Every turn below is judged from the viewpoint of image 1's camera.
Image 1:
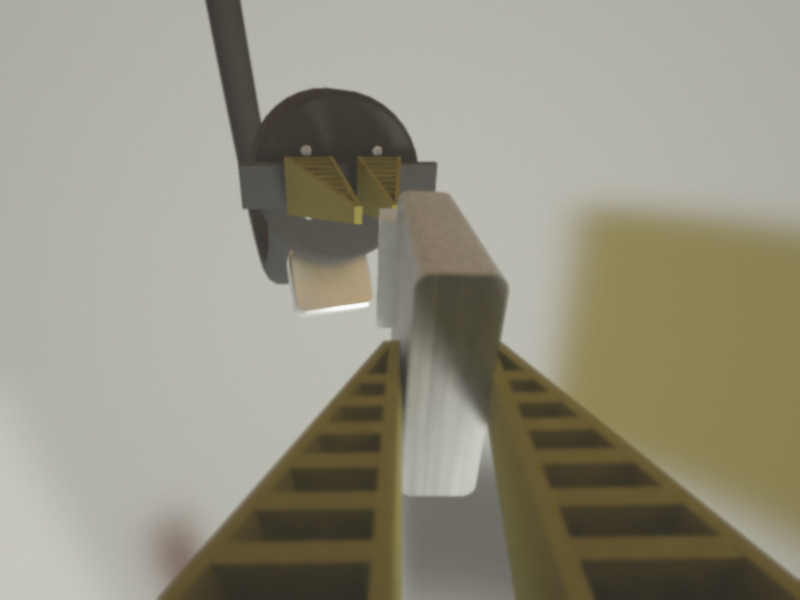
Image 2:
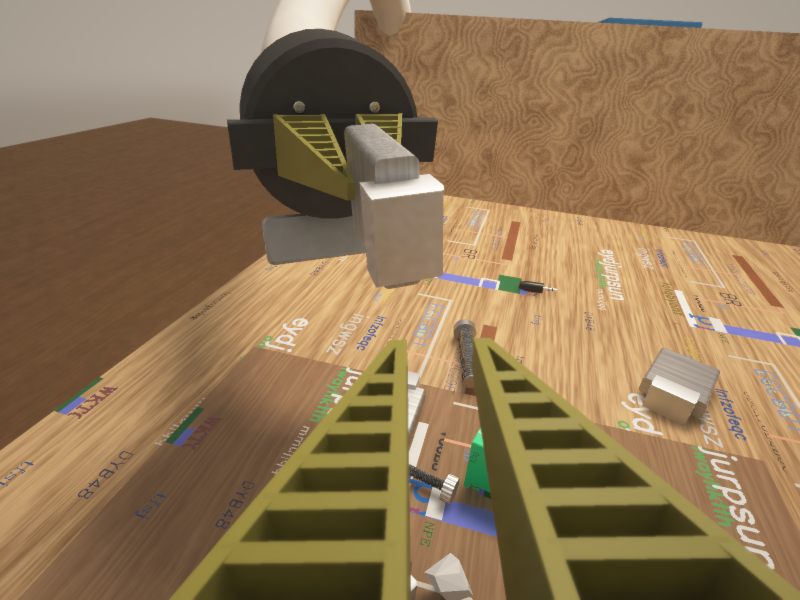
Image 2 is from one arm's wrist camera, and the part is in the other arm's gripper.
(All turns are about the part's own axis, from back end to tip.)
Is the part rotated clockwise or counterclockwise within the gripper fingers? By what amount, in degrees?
5° clockwise
